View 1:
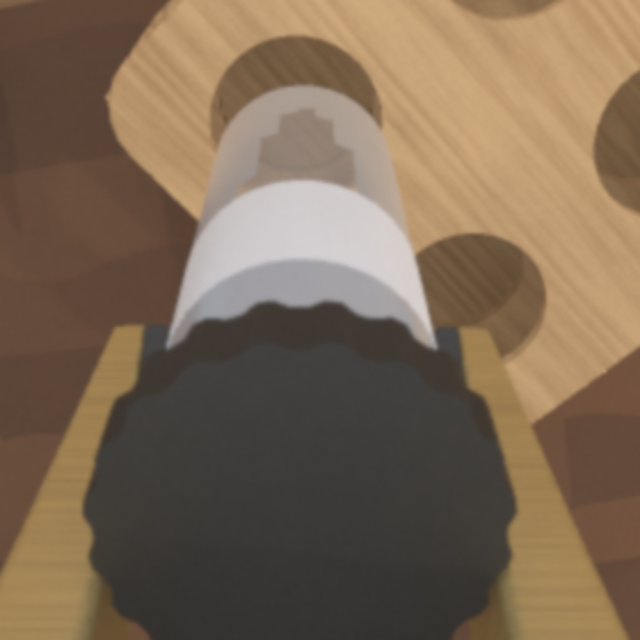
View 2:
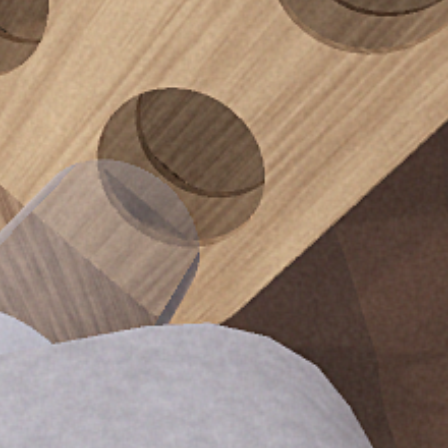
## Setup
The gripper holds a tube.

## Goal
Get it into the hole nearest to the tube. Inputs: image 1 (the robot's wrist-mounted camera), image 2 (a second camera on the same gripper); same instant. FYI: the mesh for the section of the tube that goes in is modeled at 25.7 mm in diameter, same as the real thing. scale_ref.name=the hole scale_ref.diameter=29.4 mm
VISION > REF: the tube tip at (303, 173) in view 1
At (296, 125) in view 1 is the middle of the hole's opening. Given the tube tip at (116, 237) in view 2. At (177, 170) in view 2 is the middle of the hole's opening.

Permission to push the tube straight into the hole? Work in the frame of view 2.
Yes. It's lined up and straight, so slide it straight in.
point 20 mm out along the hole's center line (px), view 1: (295, 160)
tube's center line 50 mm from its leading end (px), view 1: (302, 324)
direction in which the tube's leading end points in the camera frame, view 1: [-0.01, -0.49, 0.87]
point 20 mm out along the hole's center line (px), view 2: (140, 221)
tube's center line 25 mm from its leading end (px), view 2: (49, 325)
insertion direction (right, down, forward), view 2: [0.42, -0.43, 0.79]
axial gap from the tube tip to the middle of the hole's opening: 28 mm
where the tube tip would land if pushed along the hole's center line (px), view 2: (172, 163)
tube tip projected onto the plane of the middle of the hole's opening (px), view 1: (303, 121)

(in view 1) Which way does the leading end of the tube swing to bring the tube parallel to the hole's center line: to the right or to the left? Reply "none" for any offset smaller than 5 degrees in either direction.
none

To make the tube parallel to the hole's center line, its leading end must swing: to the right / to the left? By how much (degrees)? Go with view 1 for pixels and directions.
0 degrees
